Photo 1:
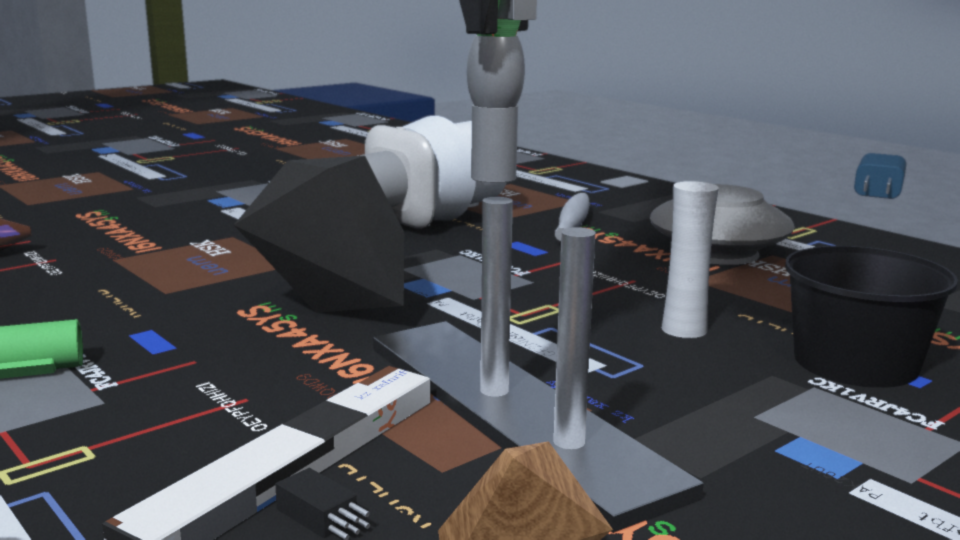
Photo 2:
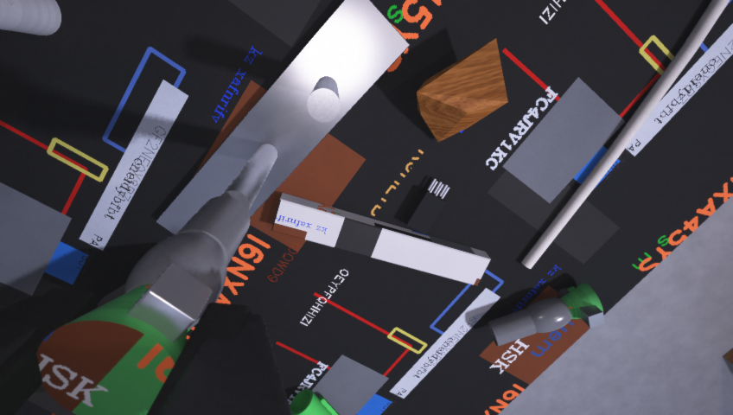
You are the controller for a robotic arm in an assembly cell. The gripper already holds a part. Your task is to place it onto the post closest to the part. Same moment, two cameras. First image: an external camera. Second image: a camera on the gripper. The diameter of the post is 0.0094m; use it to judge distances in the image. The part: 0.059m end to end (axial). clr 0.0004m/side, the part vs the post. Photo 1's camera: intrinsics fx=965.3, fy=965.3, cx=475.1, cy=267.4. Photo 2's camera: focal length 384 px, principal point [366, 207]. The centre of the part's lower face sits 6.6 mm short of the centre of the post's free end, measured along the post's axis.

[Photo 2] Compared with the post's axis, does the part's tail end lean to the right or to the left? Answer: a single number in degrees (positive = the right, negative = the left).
-2

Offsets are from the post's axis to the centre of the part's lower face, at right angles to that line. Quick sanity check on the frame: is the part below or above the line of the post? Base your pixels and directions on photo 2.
Below

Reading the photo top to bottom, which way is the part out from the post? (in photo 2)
Toward the bottom

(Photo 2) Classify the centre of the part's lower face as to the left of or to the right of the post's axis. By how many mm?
left, 1.0 mm

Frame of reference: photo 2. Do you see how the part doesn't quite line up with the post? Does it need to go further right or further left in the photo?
It needs to go further right.
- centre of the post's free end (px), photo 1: [497, 200]
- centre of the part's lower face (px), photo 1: [493, 178]
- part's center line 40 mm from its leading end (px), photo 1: [496, 46]
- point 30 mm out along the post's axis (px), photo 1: [499, 103]
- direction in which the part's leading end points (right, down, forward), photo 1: [-0.02, 0.96, 0.28]
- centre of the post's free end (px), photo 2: [233, 204]
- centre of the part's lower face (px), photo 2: [225, 218]
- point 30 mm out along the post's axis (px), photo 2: [203, 251]
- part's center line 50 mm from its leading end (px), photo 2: [138, 336]
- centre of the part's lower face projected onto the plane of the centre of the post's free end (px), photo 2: [231, 210]
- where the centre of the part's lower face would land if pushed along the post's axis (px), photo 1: [493, 199]
